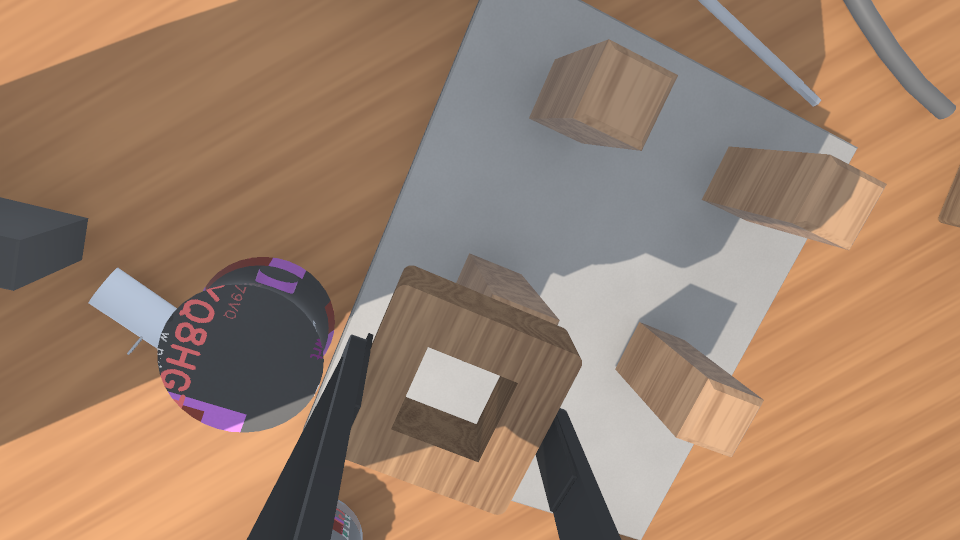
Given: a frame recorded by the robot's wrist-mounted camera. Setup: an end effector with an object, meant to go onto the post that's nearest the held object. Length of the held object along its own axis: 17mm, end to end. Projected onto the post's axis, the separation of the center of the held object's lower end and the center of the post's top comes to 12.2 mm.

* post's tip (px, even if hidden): [512, 343]
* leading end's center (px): [454, 373]
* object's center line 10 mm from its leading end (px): [454, 391]
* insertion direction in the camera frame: [-0.13, -0.24, 0.96]
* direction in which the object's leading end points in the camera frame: [-0.02, -0.25, 0.97]
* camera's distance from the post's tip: 16.3 cm
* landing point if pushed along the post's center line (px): [450, 354]

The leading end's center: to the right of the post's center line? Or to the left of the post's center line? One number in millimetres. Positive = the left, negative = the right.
17

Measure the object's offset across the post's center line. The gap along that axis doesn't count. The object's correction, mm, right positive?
17 mm

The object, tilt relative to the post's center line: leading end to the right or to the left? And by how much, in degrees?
6° right

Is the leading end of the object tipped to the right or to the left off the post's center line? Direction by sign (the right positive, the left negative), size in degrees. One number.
6
